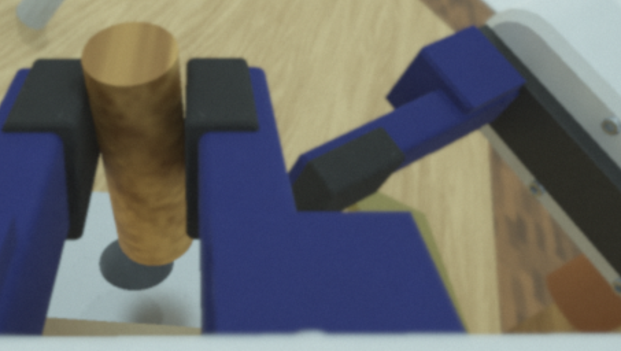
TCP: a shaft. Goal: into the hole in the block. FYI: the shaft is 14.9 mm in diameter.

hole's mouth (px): x=136, y=261
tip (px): x=156, y=232
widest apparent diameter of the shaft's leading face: 77 px
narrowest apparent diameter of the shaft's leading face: 62 px
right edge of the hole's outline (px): x=174, y=258
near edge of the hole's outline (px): x=137, y=290
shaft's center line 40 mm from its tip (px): x=134, y=82
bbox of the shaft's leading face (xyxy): [118, 202, 194, 265]
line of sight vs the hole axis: 43 degrees
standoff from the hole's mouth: 12.9 mm
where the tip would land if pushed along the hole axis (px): x=158, y=278

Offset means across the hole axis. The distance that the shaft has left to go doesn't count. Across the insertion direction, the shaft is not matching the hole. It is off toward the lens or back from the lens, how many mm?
Toward the lens, 4.9 mm.

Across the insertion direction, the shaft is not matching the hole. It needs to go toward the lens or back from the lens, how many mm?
Back from the lens, 4.9 mm.

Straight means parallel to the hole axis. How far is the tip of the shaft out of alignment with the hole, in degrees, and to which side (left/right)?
4 degrees, right

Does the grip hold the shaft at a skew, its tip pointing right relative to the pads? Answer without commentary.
yes

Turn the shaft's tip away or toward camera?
toward

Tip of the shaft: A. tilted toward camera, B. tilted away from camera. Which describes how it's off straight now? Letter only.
B
